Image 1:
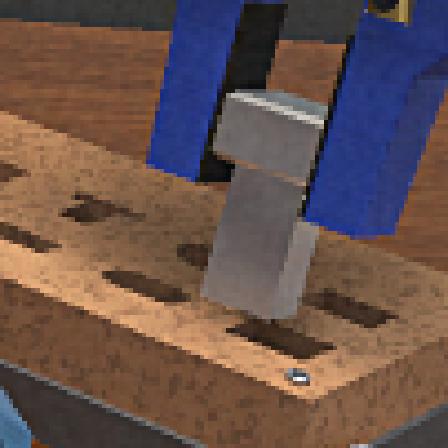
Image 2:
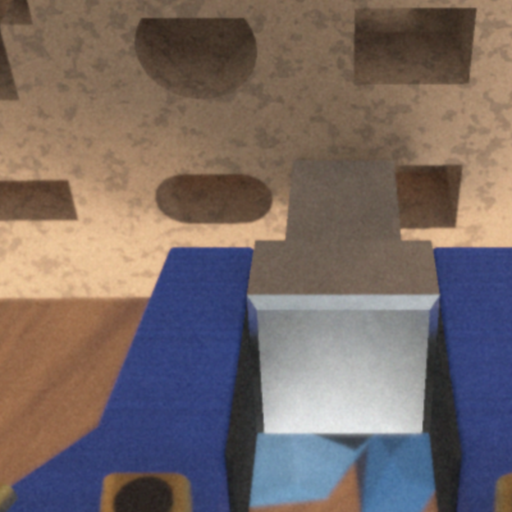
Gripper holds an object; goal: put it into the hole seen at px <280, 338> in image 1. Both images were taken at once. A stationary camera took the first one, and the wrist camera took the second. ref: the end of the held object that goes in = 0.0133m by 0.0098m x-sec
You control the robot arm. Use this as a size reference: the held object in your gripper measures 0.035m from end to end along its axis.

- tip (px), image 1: (246, 308)
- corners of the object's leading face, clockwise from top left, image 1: (198, 297), (226, 293), (294, 318), (268, 322)
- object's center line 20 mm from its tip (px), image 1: (278, 193)
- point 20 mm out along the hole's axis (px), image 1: (305, 226)
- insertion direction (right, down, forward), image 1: [-0.14, 0.93, 0.35]
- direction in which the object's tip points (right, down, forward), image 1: [-0.22, 0.95, 0.22]
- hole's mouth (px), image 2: (404, 197)
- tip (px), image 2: (343, 190)
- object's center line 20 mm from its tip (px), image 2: (343, 281)
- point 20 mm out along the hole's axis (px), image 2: (415, 306)
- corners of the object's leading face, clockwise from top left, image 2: (292, 159), (393, 159), (391, 221), (294, 221)
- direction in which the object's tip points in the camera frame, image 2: [0.00, -0.51, 0.86]
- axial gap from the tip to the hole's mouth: 1.8 mm
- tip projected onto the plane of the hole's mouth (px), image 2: (343, 182)
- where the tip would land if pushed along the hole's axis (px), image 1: (244, 317)
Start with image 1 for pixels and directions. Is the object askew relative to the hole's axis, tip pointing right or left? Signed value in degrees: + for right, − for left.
-3
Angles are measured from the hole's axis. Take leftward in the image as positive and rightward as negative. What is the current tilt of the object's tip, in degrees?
3°
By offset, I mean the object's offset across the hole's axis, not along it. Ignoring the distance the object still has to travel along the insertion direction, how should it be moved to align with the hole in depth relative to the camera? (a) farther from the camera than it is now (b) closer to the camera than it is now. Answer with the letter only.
b
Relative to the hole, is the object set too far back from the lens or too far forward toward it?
Too far back from the lens, 6.2 mm.
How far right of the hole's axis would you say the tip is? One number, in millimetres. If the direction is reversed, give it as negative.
-6.5
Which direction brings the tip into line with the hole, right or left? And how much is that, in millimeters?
right, 6.5 mm
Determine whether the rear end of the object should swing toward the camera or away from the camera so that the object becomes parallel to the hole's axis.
toward
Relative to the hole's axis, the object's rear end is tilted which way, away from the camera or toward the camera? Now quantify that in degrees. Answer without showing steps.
away, 8°
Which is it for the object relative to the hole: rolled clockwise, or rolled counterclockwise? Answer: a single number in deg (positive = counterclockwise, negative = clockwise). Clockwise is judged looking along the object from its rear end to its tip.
0
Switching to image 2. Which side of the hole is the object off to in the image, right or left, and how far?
Left, 8.3 mm
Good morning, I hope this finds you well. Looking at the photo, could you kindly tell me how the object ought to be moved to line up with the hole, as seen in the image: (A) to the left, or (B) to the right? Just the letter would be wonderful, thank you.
B
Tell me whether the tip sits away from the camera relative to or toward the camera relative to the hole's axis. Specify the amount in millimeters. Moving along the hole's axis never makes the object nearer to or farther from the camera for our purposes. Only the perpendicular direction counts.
toward, 3.5 mm
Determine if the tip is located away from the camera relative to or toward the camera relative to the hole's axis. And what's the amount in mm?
toward, 3.5 mm
